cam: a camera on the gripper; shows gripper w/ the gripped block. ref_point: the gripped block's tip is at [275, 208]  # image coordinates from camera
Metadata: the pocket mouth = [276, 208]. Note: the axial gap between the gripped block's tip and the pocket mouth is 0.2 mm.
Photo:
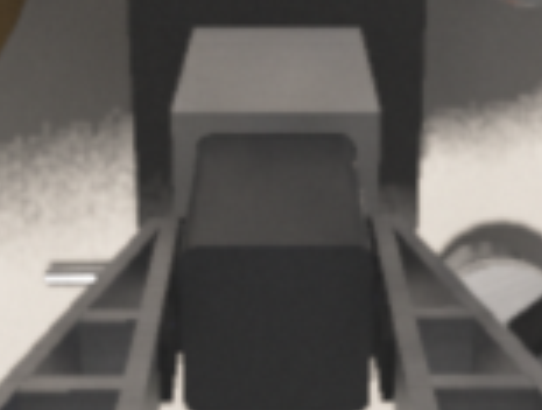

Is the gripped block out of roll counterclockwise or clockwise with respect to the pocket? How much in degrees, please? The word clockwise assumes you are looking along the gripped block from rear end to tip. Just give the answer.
0.0 degrees
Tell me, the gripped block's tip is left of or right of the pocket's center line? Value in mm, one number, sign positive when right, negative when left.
0.0
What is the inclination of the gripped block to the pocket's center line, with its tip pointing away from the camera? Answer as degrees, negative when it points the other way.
0.0
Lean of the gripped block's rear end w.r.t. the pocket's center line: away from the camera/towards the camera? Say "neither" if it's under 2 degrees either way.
neither
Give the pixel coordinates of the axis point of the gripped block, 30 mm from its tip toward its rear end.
[276, 302]
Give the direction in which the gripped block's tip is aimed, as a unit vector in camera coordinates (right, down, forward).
[-0.01, -0.31, 0.95]
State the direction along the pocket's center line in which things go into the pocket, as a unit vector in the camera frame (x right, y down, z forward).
[0.00, -0.31, 0.95]
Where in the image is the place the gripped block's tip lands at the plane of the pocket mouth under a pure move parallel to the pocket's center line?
[275, 208]
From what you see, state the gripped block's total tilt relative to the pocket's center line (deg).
0.4 degrees
